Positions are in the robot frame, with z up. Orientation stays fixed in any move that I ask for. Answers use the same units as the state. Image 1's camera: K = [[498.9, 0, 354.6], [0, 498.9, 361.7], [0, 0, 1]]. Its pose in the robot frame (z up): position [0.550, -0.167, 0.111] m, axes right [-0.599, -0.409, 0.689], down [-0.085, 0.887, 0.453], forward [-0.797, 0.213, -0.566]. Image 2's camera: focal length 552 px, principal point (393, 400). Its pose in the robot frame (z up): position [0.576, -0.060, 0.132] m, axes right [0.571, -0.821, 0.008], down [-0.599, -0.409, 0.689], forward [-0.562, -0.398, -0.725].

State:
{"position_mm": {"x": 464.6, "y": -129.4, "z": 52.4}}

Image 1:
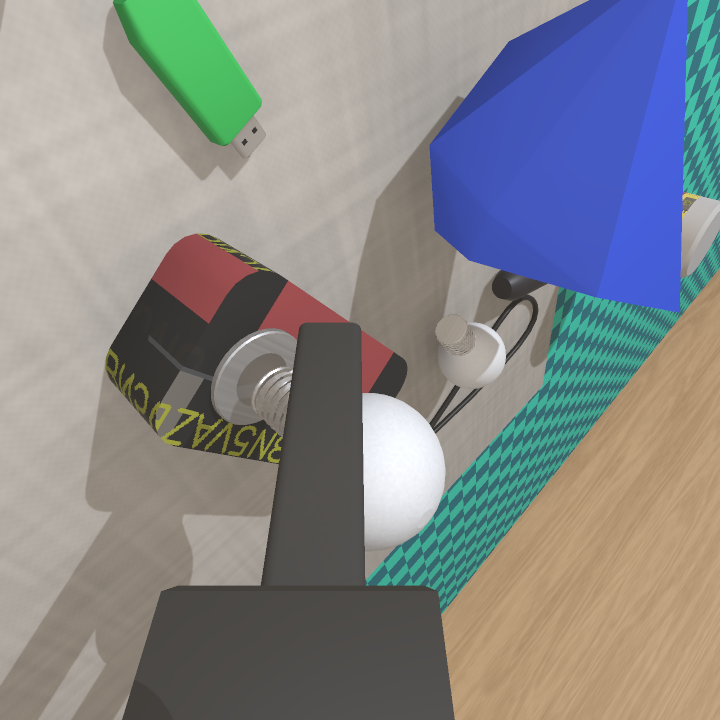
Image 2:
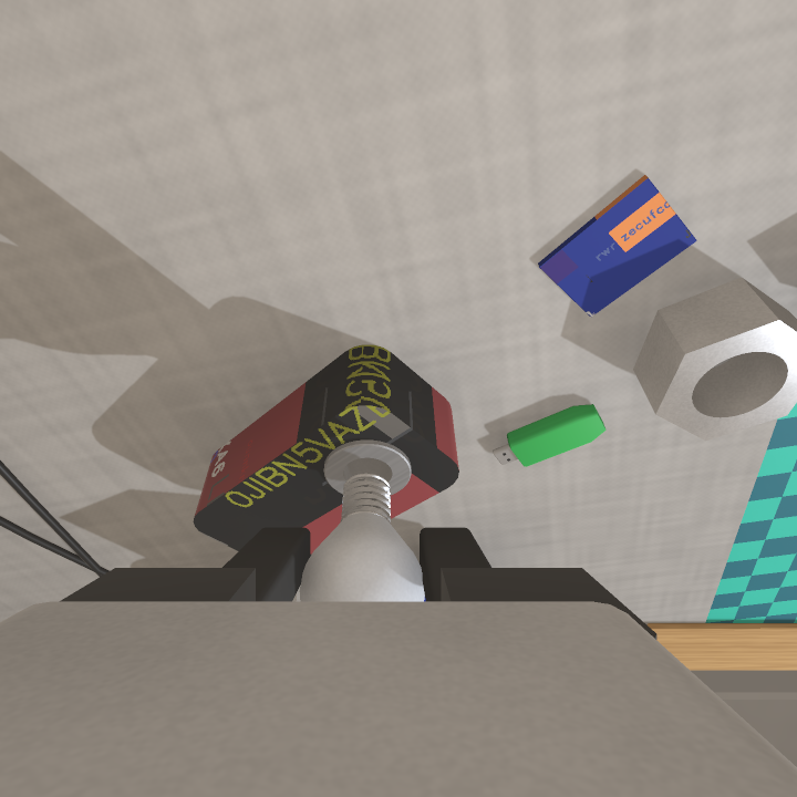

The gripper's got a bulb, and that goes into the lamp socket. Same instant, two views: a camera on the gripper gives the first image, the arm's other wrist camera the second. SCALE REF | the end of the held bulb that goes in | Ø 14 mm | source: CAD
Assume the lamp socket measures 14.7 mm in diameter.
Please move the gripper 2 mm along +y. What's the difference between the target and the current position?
{"x": 0.0, "y": 2.0, "z": 0.0}

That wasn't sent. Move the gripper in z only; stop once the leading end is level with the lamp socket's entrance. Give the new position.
{"x": 464.6, "y": -129.4, "z": 47.3}
